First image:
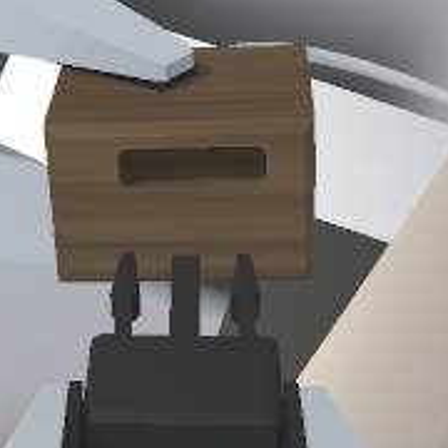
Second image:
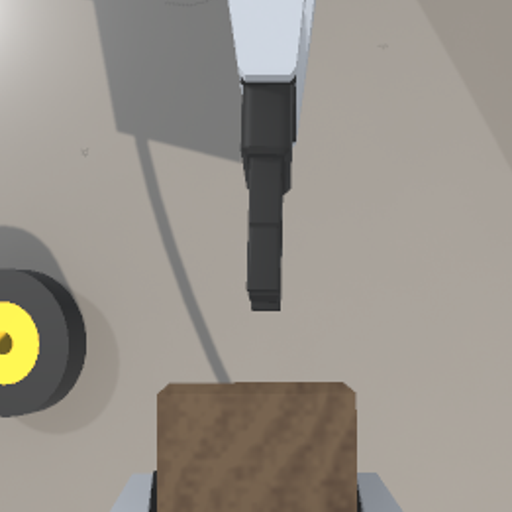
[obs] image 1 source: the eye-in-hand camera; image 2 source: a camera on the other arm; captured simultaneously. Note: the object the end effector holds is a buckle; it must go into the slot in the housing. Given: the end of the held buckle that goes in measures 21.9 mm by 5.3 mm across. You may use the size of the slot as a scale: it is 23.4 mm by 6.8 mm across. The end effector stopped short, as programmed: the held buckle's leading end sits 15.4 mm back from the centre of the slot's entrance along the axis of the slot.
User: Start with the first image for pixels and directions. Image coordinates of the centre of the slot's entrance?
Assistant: (192,167)
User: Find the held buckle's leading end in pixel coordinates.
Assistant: (185,268)
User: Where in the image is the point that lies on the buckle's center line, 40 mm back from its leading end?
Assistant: (183,438)
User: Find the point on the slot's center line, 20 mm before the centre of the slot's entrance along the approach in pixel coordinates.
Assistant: (187,228)
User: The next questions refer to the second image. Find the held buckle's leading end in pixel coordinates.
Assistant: (264,300)
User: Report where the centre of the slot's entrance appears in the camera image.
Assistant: (209,392)
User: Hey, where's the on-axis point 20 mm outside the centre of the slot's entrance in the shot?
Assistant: (209,275)
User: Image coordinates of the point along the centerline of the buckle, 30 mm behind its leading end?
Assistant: (268,133)
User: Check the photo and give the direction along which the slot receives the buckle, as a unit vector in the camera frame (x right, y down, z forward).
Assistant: [0.00, 0.99, -0.12]
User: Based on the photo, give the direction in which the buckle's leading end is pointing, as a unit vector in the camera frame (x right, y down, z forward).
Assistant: [-0.04, 0.99, -0.15]
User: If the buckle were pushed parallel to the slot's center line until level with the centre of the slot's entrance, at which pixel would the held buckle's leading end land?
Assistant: (265,391)
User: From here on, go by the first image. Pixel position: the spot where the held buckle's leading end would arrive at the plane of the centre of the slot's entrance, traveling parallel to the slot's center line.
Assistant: (189,219)
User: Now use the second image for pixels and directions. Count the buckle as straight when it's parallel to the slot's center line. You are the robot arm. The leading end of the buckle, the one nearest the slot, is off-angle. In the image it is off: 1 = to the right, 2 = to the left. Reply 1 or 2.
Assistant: 2
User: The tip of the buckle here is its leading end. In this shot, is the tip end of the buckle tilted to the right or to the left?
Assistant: It's tilted to the left.
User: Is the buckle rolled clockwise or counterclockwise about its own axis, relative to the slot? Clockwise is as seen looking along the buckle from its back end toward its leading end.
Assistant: clockwise
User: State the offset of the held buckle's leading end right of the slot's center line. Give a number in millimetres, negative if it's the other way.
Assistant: 9.4
